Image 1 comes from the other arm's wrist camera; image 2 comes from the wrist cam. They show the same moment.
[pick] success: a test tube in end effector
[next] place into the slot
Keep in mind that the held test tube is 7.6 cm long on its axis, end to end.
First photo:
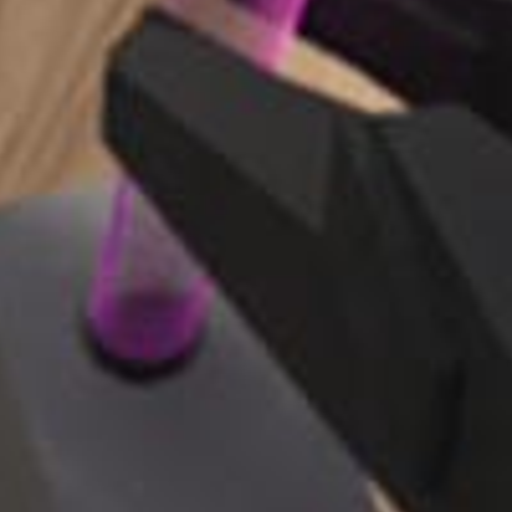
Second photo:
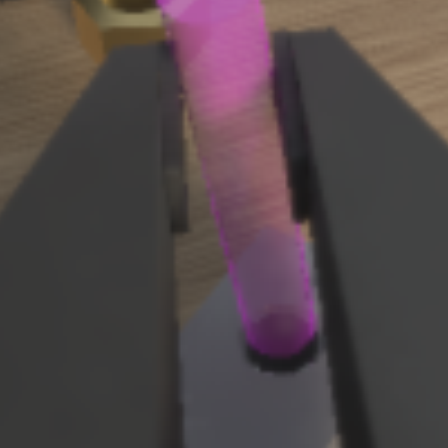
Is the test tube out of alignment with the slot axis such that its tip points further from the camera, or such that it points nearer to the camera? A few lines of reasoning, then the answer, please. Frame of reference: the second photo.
If it were straight, the test tube would be seen about 39° from end-on
It's seen about 31° from end-on
Its tail end leans 39 - 31 = 8° nearer to the camera, so its tip points further from the camera
So: further
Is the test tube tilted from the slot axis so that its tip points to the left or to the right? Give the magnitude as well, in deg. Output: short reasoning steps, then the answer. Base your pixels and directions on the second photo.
Tip at [281, 327]
50 mm back along its center line: [238, 132]
If it were straight, that would be at [267, 93]
The difference has a component of 31.1 px to the left
At about 7.48 px/mm, that's 31.1 / 7.48 = 4.2 mm
Its tail end leans asin(4.2 / 50) = 5° that way, so its tip points to the right
So: 5 deg right
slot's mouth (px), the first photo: [141, 329]
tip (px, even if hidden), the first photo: [142, 315]
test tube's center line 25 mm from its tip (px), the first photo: [172, 207]
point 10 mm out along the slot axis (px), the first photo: [147, 277]
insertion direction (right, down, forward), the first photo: [0.02, 0.55, 0.84]
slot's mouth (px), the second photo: [281, 338]
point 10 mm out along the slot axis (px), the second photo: [279, 299]
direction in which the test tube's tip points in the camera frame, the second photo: [0.12, 0.64, 0.76]
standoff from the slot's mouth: 2.7 mm
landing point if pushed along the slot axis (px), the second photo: [281, 338]
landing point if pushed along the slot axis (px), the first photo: [140, 329]
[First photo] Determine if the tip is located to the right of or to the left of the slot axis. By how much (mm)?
0.1 mm left
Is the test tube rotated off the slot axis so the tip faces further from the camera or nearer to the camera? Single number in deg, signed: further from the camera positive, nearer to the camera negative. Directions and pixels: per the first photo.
8
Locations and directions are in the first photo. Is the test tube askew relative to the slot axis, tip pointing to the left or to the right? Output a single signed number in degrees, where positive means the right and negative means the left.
-4
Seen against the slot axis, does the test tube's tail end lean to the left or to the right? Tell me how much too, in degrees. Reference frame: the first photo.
4 deg right
